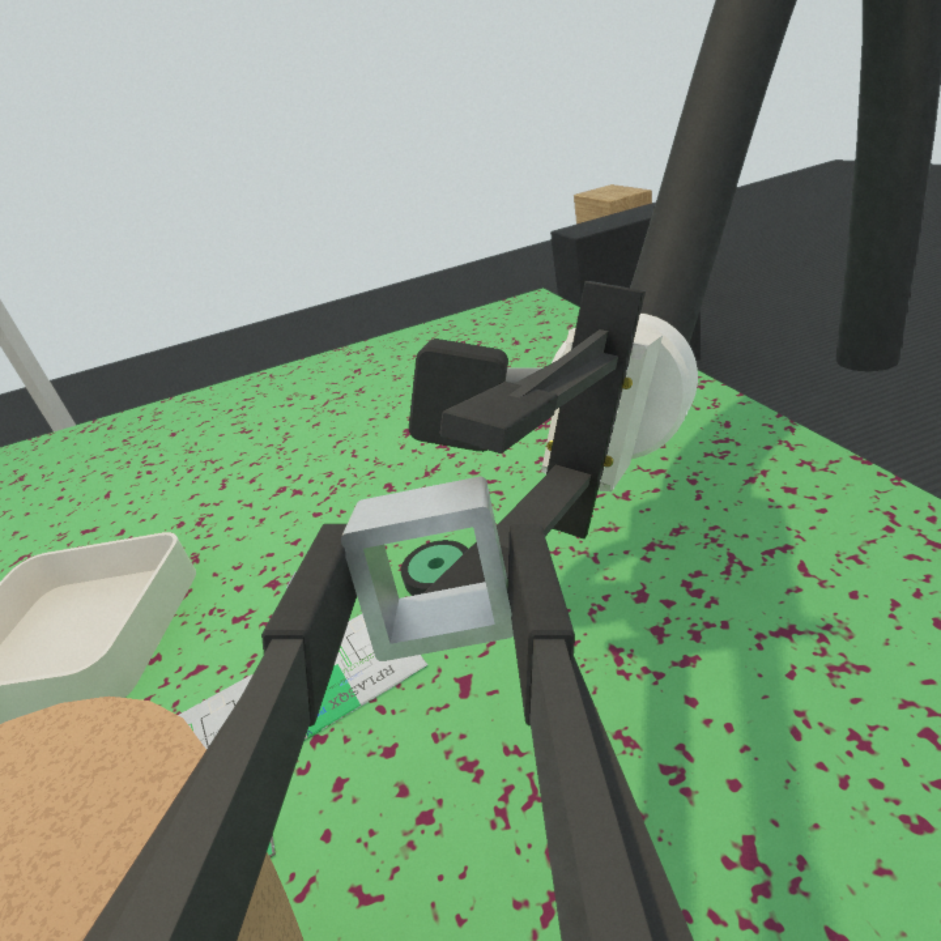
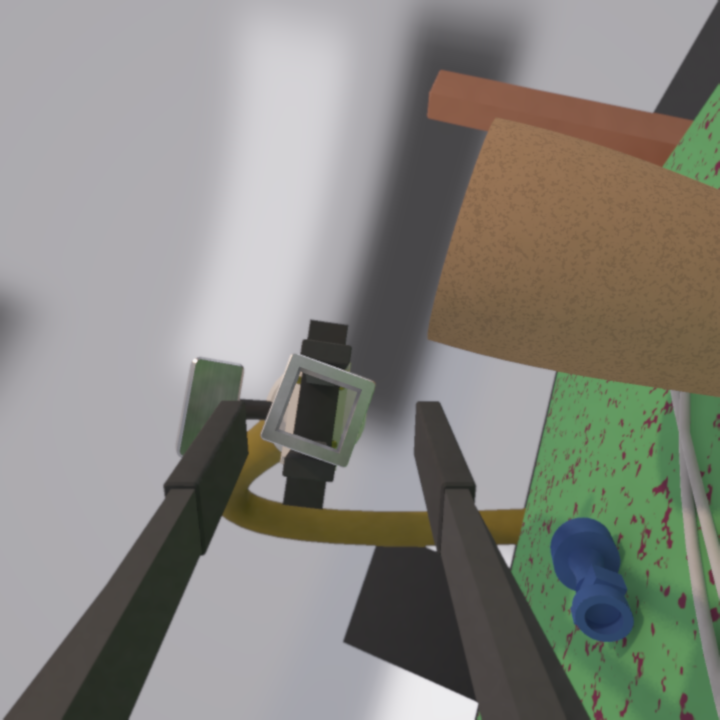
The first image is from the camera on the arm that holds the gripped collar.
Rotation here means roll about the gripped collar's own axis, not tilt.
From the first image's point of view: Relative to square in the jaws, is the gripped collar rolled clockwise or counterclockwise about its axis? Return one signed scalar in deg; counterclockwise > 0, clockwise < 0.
+12.1
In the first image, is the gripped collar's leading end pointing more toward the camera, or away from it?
Away
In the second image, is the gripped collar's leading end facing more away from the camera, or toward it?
Toward
